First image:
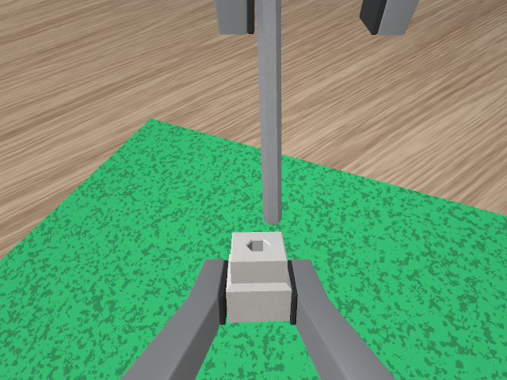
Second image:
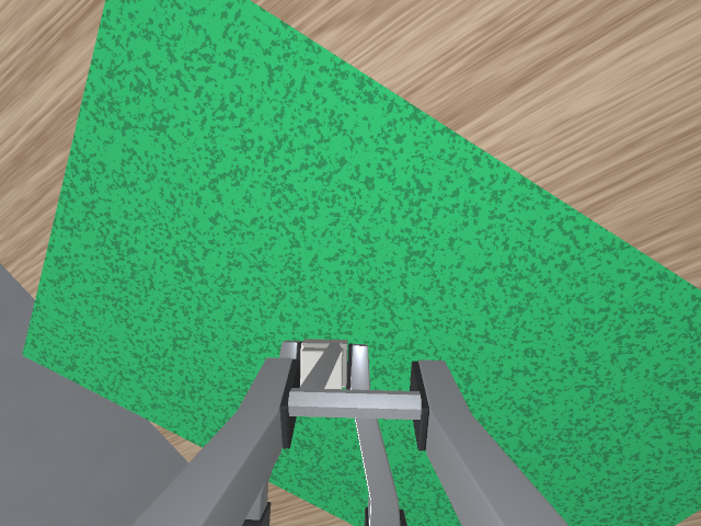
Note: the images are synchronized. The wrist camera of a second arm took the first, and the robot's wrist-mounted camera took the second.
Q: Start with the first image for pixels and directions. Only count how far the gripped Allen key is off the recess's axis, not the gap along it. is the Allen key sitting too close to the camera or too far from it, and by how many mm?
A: too far from the camera, 9 mm

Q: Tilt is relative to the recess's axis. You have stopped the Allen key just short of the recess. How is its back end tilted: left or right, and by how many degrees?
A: Left, 2.3°

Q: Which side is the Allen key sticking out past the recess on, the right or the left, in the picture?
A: right
